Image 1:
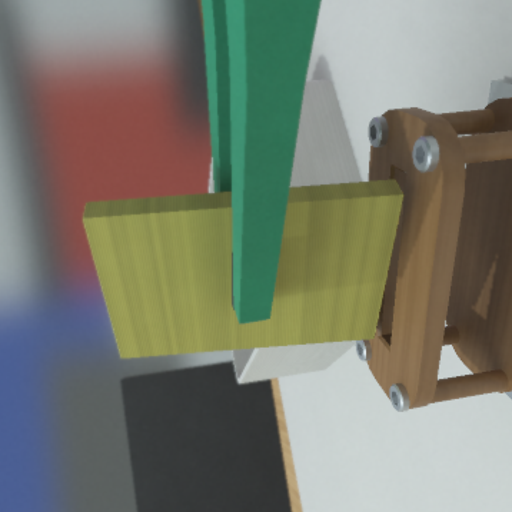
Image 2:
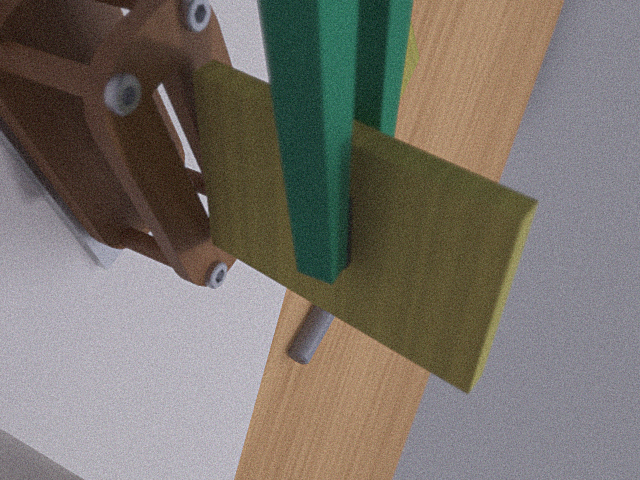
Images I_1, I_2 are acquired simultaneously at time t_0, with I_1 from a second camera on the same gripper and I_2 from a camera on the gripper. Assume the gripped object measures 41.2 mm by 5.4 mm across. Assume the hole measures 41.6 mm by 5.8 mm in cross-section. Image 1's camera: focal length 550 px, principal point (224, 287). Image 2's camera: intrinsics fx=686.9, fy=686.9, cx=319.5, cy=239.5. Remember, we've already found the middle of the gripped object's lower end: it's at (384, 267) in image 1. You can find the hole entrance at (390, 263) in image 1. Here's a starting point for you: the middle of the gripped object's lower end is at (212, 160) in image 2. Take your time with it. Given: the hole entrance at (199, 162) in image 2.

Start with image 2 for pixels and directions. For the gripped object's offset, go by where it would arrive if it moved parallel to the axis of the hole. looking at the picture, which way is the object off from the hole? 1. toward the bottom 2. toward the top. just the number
2
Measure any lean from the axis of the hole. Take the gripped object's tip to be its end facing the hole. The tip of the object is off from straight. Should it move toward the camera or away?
toward
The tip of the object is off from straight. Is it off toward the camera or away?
away
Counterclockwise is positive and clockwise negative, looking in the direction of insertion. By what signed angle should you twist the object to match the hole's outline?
+16°
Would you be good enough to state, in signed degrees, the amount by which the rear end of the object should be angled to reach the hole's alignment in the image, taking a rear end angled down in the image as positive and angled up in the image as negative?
-7°
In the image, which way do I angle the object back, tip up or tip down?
Tip down
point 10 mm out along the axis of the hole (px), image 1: (347, 269)
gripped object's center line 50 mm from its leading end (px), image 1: (156, 284)
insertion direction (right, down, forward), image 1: [0.98, -0.14, 0.13]
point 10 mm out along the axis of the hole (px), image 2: (241, 178)
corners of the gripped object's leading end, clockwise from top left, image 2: (191, 71), (213, 58), (228, 230), (211, 243)
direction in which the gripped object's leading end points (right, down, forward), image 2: [-0.80, -0.43, 0.41]
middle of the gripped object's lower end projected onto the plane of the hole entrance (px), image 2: (203, 156)
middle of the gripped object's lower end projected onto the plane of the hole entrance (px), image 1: (393, 265)
